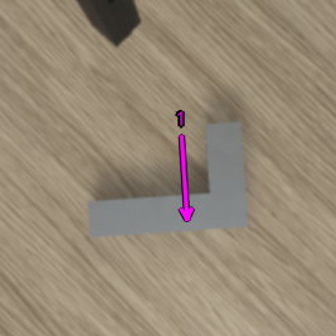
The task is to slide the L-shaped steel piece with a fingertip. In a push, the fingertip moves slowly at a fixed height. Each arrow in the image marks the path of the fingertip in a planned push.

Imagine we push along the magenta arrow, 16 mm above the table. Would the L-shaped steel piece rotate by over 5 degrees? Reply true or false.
false
